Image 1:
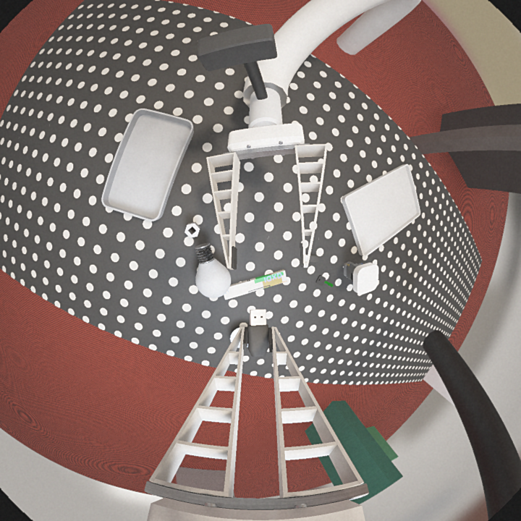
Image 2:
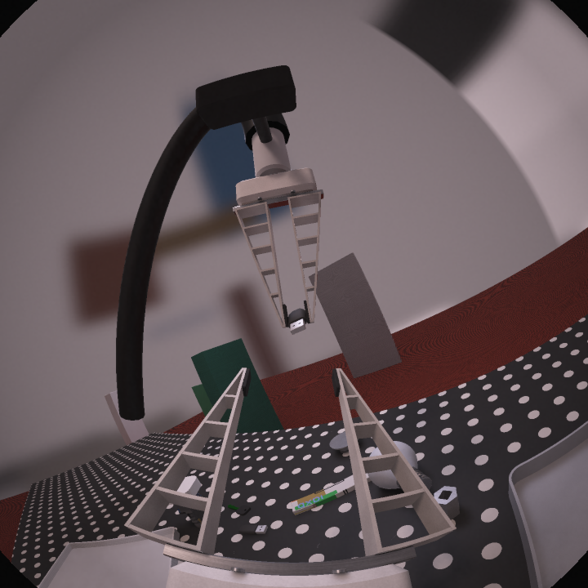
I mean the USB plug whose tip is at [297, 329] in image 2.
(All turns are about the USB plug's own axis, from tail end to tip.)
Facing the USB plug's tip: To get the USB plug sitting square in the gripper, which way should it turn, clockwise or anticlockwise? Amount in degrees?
15° clockwise
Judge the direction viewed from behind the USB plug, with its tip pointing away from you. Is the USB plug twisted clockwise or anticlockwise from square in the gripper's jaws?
clockwise
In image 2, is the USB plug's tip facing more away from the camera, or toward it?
toward
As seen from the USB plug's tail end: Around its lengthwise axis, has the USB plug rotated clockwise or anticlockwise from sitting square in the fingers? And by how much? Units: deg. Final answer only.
15° clockwise
